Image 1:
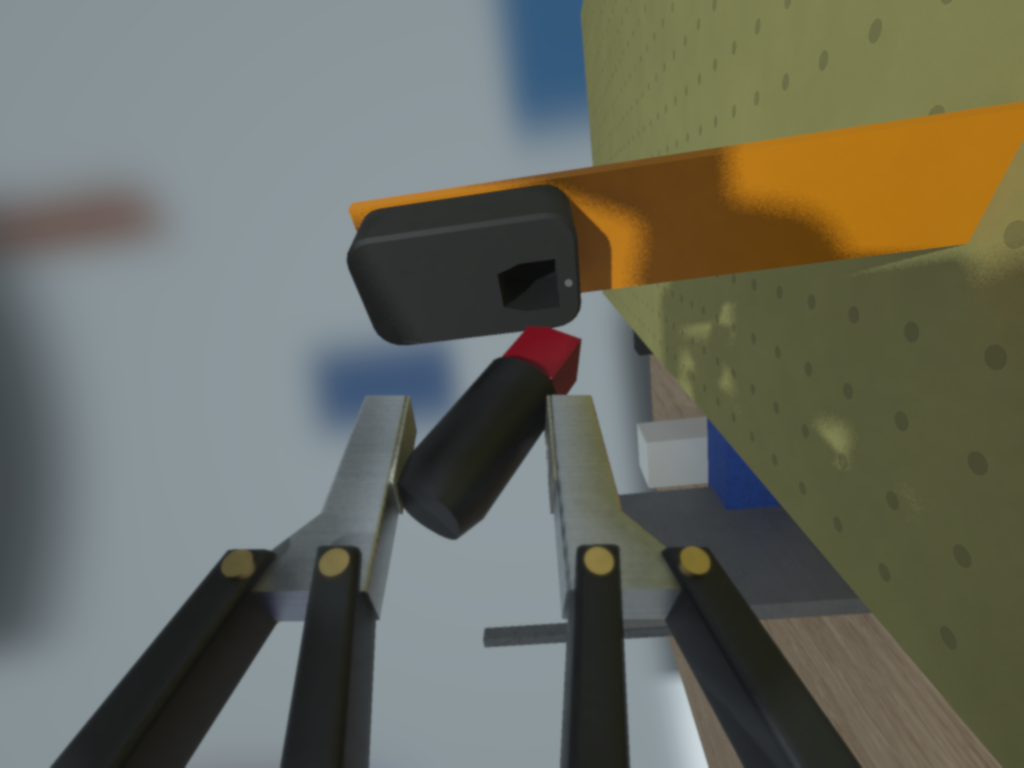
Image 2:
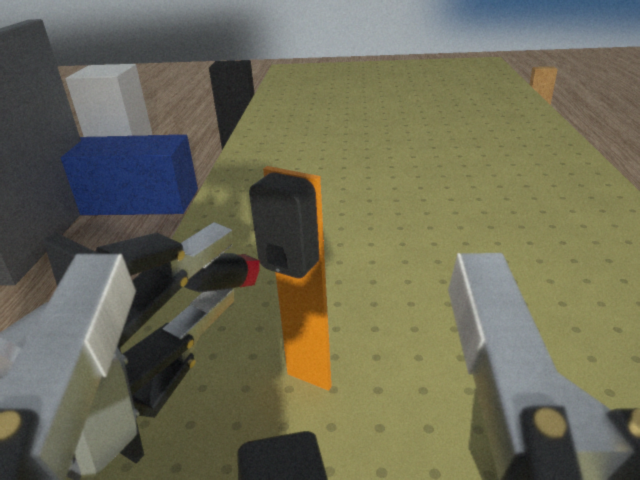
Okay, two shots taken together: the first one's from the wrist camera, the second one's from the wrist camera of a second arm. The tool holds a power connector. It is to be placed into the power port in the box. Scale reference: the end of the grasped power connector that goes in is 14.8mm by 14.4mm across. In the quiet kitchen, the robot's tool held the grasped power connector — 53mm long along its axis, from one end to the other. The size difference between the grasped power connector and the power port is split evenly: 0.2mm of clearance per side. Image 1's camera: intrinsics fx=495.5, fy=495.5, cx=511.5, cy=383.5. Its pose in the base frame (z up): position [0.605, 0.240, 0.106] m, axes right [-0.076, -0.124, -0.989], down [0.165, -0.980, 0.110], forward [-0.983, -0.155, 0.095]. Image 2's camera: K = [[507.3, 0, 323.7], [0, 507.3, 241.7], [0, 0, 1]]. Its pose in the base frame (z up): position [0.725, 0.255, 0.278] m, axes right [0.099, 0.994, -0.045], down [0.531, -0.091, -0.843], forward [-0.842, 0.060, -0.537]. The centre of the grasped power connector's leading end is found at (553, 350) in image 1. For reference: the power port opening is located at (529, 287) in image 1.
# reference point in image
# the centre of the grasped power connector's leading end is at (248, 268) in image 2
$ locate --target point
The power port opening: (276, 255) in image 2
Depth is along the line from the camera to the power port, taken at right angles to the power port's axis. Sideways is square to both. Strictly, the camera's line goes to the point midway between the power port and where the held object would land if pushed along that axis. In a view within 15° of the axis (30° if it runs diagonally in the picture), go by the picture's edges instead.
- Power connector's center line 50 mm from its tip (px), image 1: (437, 498)
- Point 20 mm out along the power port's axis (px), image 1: (531, 334)
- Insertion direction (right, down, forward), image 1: [-0.01, -0.69, 0.72]
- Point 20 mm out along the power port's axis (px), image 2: (256, 273)
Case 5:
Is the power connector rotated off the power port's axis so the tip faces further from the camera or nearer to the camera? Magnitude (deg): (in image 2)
Further, 25 deg
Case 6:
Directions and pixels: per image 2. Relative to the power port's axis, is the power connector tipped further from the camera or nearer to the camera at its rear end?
Nearer
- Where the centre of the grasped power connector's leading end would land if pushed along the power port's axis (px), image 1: (550, 319)
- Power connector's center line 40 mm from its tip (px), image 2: (207, 272)
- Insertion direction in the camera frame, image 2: [0.48, -0.49, 0.73]
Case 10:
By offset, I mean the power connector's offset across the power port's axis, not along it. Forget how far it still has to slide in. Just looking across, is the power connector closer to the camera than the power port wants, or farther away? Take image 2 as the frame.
farther away
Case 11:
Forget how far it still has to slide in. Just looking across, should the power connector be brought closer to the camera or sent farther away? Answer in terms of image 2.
closer
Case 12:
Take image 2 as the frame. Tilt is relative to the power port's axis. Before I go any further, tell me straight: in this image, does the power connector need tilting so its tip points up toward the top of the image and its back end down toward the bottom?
Yes
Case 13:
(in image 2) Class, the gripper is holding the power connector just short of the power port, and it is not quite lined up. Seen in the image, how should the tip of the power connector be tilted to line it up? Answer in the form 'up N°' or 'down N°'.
up 19°
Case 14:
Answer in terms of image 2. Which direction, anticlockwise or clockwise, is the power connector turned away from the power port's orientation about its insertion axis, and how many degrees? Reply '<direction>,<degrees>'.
clockwise,9
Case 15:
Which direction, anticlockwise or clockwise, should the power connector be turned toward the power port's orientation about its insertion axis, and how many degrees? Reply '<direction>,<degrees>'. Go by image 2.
anticlockwise,9
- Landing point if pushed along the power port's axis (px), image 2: (261, 257)
